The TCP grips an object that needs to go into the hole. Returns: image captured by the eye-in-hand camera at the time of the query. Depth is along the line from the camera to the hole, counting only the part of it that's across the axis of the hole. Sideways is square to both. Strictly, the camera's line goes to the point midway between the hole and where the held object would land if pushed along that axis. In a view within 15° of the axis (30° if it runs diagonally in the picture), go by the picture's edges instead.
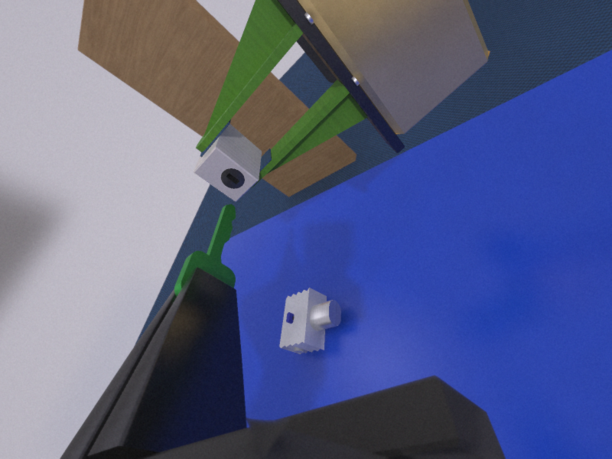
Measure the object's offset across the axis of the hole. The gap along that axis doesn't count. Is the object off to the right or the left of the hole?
It's off to the right.
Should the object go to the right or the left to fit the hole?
It should go to the left.
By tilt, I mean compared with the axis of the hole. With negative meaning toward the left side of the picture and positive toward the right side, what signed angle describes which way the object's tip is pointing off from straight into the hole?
+3°
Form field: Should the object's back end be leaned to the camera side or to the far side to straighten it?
The back end should be leaned 2° to the camera side.
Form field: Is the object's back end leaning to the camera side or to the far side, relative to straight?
The back end leans 2° to the far side.
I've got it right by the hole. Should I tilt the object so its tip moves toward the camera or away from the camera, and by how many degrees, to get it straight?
Tip away from the camera, 2°
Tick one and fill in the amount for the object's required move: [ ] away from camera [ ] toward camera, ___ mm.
Away from camera, 4.0 mm
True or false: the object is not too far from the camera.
True
